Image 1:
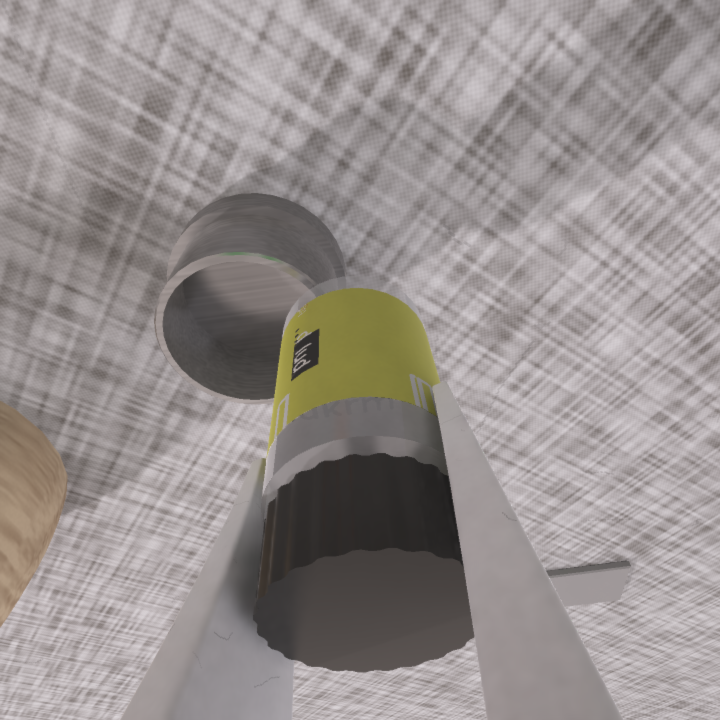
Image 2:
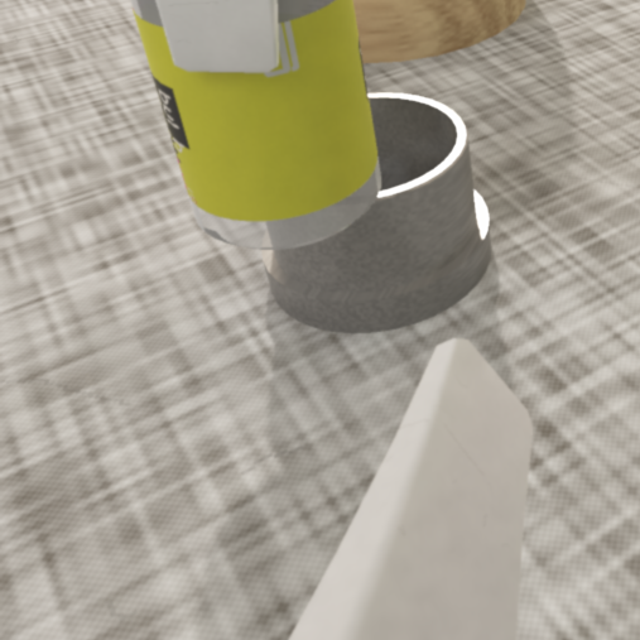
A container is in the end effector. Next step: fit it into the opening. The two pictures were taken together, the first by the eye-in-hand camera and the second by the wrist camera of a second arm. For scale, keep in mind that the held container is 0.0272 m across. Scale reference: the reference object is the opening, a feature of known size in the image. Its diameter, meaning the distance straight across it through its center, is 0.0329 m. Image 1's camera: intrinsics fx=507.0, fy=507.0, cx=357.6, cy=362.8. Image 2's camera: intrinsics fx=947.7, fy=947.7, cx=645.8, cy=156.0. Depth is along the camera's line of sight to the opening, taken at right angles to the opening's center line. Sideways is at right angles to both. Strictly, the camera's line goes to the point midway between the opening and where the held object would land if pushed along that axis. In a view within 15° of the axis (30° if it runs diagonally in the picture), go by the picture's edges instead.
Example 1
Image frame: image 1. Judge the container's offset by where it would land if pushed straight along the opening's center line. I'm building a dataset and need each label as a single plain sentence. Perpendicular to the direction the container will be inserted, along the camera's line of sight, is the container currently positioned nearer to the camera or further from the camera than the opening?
It is positioned nearer to the camera.

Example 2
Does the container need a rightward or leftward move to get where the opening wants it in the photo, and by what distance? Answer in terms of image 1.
Leftward, 20.5 mm

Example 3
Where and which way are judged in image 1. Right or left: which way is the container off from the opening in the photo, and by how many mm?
Right, 20.5 mm

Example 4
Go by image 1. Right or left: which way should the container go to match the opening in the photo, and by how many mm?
Left, 20.5 mm
